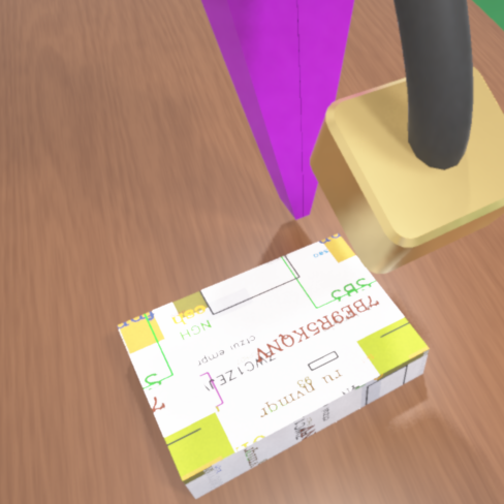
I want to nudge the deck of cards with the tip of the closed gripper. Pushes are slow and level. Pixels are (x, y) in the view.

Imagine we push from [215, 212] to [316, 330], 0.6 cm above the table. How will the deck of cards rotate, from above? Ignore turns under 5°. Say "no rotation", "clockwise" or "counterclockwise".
clockwise
